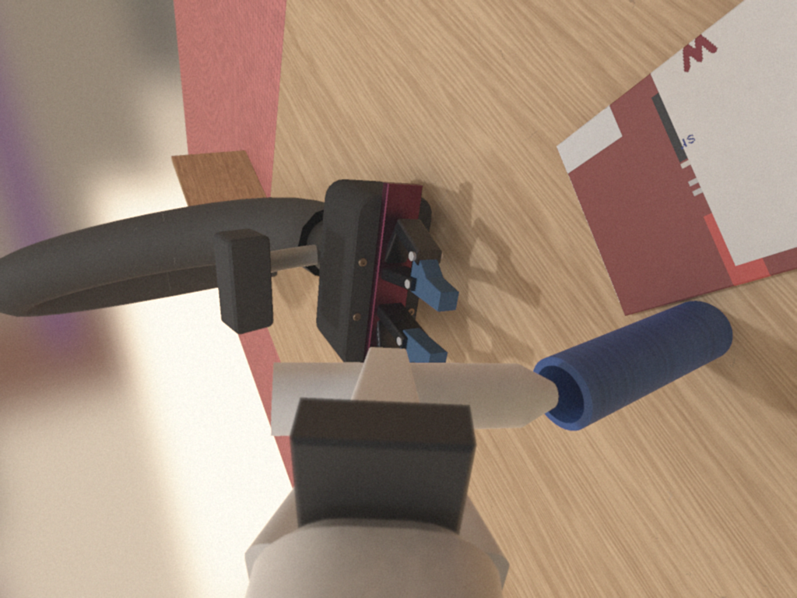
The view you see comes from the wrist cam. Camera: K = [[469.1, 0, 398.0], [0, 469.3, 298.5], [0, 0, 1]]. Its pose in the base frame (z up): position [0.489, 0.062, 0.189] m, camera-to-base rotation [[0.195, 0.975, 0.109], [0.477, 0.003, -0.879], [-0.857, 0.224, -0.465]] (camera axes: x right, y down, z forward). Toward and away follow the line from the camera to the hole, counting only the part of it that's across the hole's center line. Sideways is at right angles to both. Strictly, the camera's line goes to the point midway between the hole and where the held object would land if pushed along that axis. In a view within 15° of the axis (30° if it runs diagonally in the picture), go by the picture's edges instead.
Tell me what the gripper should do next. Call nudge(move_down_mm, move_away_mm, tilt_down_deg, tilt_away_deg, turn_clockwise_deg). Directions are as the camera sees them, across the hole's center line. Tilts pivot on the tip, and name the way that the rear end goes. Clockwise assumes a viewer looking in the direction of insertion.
nudge(0.9, 5.1, 20, -6, 0)
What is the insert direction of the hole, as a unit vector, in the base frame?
[0.00, 0.00, -1.00]
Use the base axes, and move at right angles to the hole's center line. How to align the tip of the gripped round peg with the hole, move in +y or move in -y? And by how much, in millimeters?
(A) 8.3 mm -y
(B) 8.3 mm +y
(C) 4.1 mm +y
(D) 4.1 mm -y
D
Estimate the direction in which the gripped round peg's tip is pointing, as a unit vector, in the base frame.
[0.25, 0.25, -0.94]
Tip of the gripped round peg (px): [550, 394]
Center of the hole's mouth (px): [559, 394]
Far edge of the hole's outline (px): [541, 402]
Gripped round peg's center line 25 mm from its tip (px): [465, 395]
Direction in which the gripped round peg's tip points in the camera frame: [0.97, 0.04, 0.25]
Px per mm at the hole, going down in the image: 3.6
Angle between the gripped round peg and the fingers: 78 degrees
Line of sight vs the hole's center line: 49 degrees
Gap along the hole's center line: 7.3 mm
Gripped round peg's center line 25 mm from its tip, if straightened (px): [480, 426]
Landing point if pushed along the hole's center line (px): [568, 386]
